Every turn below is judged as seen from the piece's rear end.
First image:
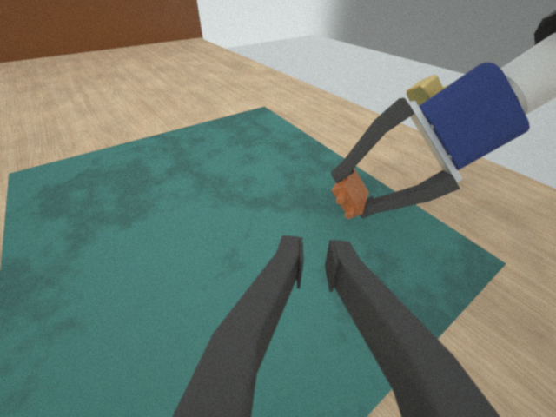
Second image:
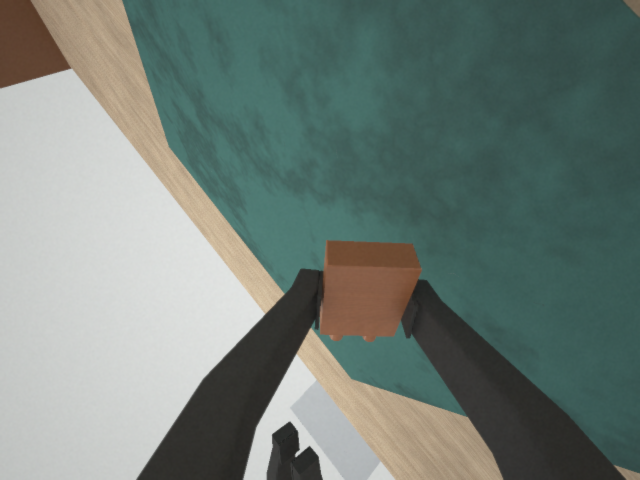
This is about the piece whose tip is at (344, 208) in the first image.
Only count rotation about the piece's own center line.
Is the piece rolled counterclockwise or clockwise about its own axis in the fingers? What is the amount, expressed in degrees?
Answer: Counterclockwise, 4°
